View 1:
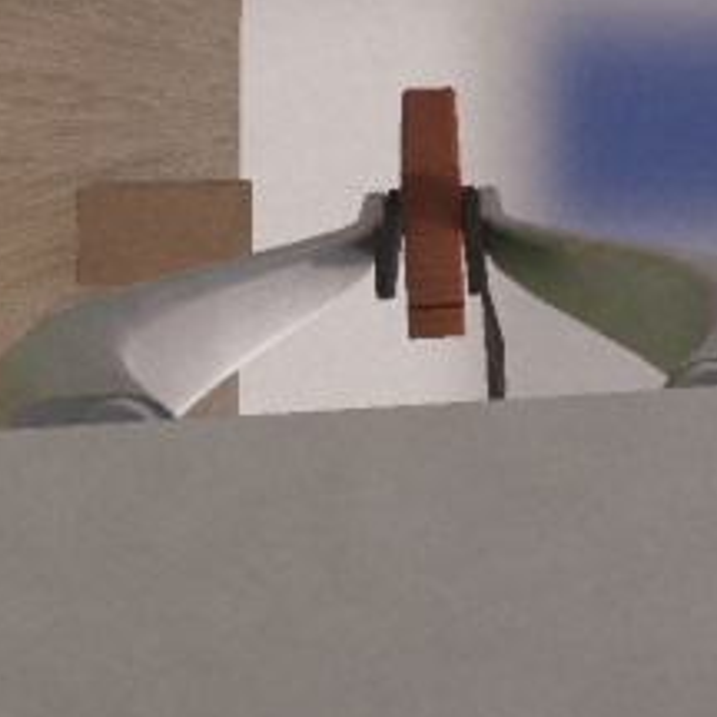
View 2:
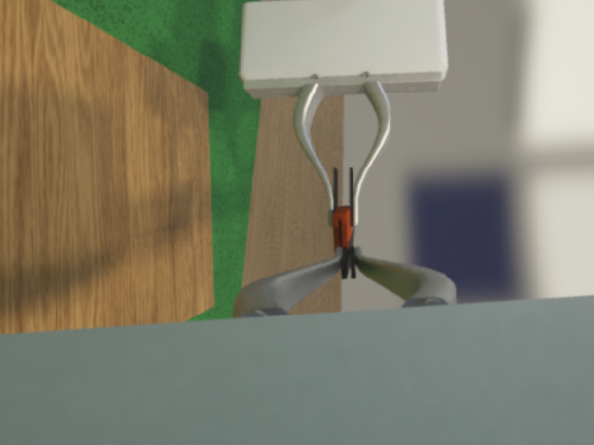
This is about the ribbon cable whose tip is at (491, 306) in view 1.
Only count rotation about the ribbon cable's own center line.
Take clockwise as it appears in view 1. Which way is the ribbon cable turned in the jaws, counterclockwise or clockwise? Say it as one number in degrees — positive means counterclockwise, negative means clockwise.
6

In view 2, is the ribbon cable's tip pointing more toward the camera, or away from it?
Away
